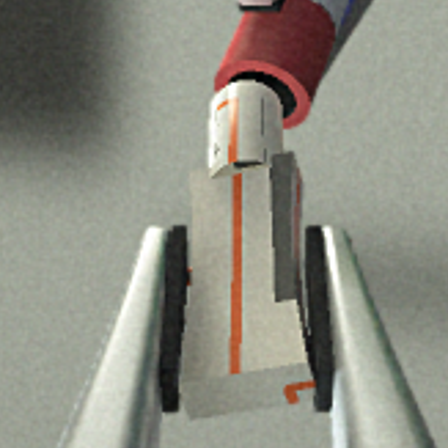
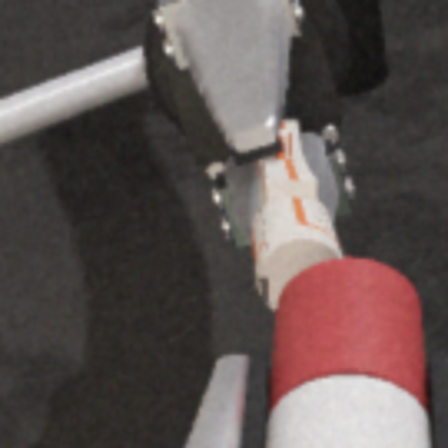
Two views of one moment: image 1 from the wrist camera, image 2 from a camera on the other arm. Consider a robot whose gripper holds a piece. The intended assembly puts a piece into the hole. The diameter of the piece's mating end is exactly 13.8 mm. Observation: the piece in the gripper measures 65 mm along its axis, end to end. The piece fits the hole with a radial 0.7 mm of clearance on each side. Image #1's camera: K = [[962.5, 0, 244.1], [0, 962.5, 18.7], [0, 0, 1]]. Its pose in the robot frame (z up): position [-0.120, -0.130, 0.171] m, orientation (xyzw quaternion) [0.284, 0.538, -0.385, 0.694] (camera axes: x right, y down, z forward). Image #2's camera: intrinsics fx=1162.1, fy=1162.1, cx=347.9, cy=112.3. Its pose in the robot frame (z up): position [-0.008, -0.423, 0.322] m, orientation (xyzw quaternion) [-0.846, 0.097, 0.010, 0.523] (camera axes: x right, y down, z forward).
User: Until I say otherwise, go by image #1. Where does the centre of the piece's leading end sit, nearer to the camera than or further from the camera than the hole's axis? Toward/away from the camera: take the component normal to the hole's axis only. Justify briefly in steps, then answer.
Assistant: Image #1: tip at (246, 107), hole at (261, 96)
Image #2: tip at (302, 278), hole at (348, 313)
Let g be the gap along the axis, d the offset away from image #1's camera, and s the offset to the right in image #1
s ≈ -2.0 mm
In image #1 it looks 3.2 mm out along the axis: 0.78 g + 0.63 d = 3.2
In image #2 it looks -7.1 mm across the axis (right is positive): 0.86 d + 0.51 s = -7.1
Solving: g = 9.8 mm, d = -7.1 mm
Answer: Nearer

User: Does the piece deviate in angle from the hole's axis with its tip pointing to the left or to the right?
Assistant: Left

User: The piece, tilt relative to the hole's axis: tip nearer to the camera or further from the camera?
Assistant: Further

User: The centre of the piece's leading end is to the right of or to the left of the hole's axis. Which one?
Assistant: Left
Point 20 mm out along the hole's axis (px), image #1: (232, 170)
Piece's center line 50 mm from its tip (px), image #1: (247, 307)
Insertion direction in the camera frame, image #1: [0.30, -0.67, 0.68]
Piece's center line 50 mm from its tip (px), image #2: (282, 187)
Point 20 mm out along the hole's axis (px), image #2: (348, 227)
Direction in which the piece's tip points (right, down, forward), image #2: [0.12, 0.22, -0.97]
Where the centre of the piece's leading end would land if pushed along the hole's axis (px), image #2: (300, 323)
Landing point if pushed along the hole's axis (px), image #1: (261, 72)

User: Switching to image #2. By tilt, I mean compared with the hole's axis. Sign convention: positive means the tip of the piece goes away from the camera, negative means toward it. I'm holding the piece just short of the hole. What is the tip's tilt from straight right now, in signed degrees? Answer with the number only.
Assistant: -20

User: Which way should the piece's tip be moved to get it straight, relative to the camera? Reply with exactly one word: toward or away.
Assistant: away
